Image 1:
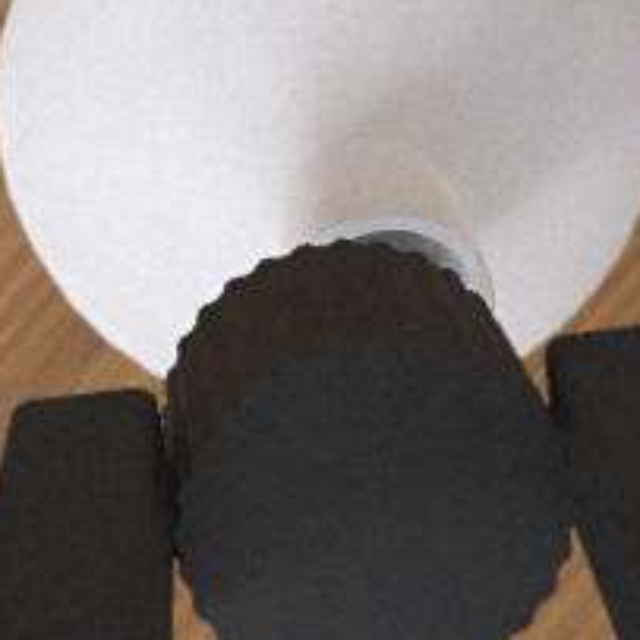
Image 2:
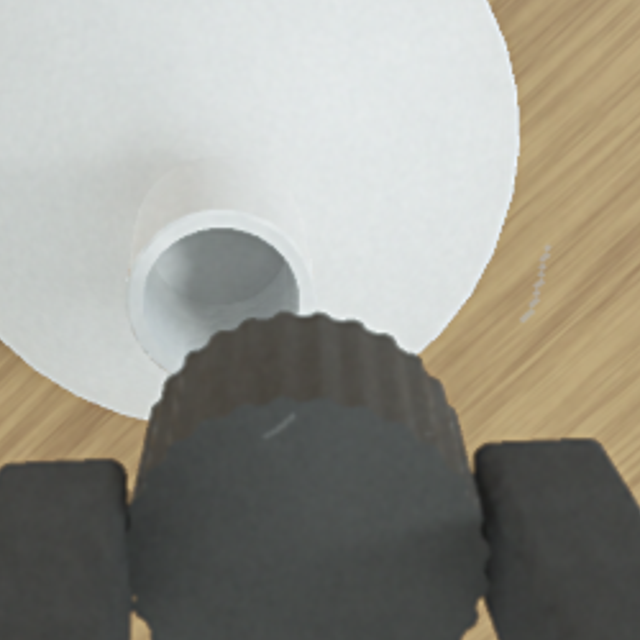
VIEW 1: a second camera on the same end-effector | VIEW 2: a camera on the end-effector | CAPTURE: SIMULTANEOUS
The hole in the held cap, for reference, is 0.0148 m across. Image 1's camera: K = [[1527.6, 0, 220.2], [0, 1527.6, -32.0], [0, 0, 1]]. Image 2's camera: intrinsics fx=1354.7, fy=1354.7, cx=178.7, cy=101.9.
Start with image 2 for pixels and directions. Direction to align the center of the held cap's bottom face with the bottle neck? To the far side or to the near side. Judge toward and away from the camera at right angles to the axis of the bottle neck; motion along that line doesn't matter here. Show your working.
Image 2: leading end at (302, 458), bottle neck at (221, 301)
Image 1: leading end at (340, 404), bottle neck at (390, 310)
Let g be the gap along the axis, d the offset away from image 2's camera, and s the offset to the right in image 2
s ≈ 4.6 mm
In image 2 it looks 9.9 mm out along the axis: 0.39 g + 0.92 d - 0.05 s = 9.9
In image 1 it looks 4.2 mm out along the axis: 0.47 g - 0.88 d - 0.09 s = 4.2
Solving: g = 17.0 mm, d = 3.8 mm
Final answer: near side

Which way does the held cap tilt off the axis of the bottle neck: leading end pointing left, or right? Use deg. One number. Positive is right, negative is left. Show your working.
Leading end at (302, 458)
10 mm back along its center line: (303, 548)
If it were straight, that would be at (315, 549)
The difference has a component of 11.6 px left
At about 17.88 px/mm, that's 11.6 / 17.88 = 0.6 mm
Its back end leans asin(0.6 / 10) = 3° that way, so its leading end points right
Final answer: 3
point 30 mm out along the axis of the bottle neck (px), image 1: (473, 595)
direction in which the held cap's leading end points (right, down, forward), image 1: [-0.09, -0.24, 0.97]
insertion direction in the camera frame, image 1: [-0.03, -0.25, 0.97]
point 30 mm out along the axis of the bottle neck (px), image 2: (228, 522)
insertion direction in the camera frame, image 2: [0.02, -0.25, 0.97]
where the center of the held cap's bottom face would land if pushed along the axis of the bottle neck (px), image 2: (286, 344)
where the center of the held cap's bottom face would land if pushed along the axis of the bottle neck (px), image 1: (313, 271)
